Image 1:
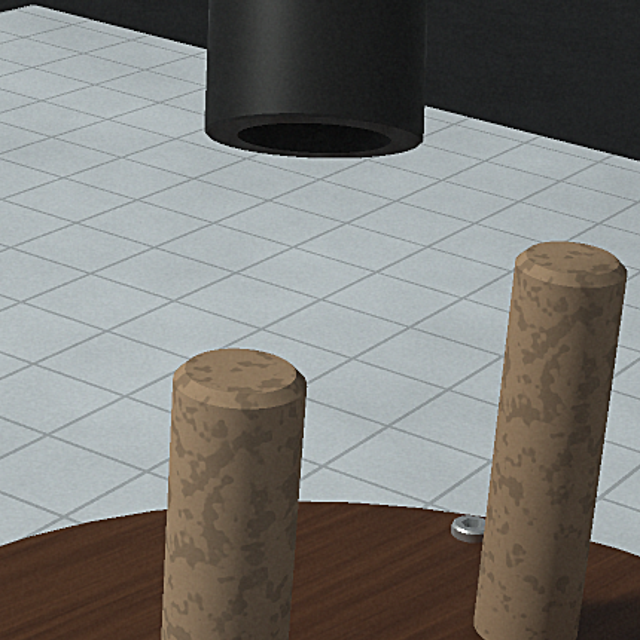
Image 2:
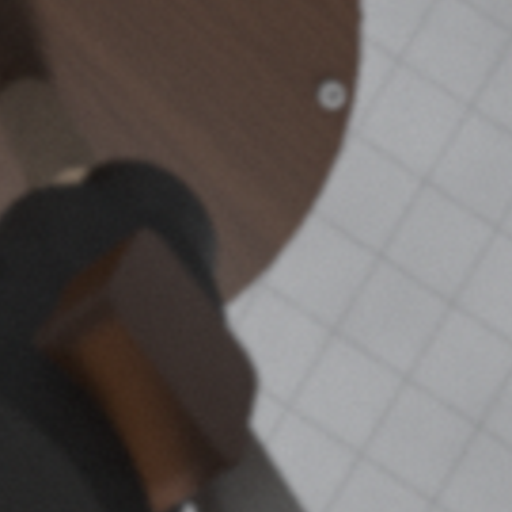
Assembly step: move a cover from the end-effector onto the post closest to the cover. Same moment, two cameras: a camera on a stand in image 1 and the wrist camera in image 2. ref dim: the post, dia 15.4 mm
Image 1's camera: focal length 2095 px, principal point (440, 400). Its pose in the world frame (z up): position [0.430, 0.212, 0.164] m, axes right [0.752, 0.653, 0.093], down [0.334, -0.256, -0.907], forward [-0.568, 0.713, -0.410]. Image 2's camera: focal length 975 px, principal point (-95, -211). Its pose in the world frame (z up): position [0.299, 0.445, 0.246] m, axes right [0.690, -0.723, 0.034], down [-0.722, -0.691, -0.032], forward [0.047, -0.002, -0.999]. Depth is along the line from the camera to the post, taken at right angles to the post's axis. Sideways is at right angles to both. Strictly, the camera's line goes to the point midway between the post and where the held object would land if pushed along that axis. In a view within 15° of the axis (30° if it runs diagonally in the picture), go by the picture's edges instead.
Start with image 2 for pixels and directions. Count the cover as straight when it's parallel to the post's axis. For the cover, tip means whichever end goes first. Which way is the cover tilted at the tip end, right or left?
Right

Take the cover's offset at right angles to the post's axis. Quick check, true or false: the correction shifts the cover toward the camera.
False

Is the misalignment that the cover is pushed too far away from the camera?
No

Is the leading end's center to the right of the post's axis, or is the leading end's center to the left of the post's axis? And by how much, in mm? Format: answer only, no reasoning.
Right, 6 mm
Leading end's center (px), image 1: (314, 138)
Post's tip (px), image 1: (240, 370)
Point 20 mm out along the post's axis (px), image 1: (250, 206)
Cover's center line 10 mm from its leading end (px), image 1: (317, 47)
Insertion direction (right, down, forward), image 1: [-0.09, 0.91, 0.41]
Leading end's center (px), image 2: (139, 235)
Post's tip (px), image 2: (80, 204)
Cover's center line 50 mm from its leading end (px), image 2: (32, 426)
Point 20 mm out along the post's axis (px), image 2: (106, 252)
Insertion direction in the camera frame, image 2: [-0.03, 0.03, 1.00]
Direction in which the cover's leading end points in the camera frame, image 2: [0.45, 0.00, 0.90]
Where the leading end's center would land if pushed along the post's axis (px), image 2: (95, 168)
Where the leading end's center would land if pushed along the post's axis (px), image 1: (296, 384)

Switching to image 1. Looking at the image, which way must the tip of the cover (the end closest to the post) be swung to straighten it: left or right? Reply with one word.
left

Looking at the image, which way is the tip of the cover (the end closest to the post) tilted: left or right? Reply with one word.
right
